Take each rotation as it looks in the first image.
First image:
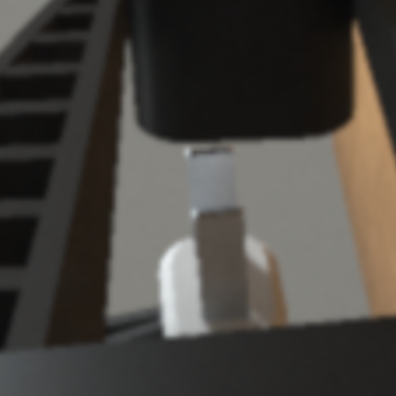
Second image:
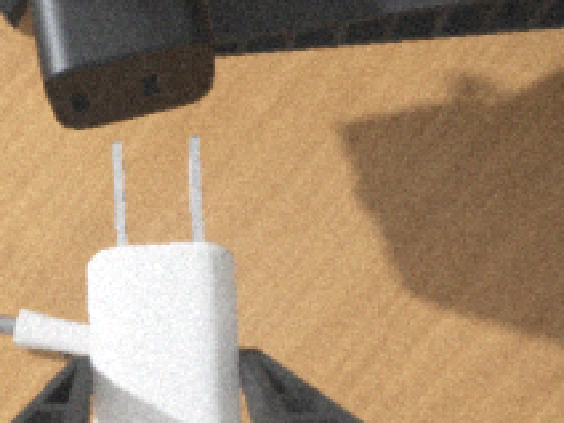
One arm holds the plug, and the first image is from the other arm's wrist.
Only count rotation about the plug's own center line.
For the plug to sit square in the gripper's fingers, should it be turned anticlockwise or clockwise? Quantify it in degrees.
0 degrees
